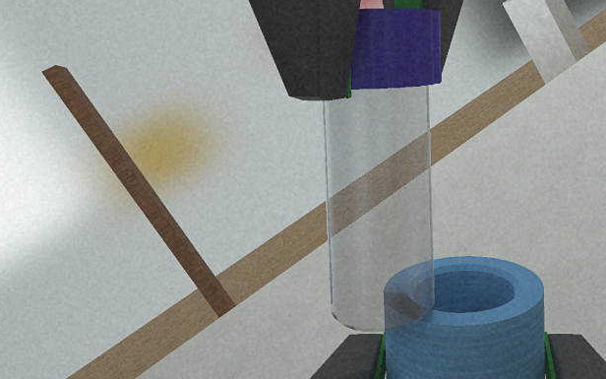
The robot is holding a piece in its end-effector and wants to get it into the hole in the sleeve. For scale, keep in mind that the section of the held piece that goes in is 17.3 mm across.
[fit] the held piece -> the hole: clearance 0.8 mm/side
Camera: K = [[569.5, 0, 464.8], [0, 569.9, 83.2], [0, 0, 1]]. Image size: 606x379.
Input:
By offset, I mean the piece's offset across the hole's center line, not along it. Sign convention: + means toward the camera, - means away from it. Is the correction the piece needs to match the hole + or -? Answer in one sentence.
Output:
The correction is -.
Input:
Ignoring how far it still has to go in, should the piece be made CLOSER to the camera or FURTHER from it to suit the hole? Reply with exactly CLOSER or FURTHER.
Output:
FURTHER
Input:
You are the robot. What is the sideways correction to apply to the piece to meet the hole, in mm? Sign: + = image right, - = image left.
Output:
+14 mm
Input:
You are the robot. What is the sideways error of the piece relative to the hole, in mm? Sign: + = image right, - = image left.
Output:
-14 mm
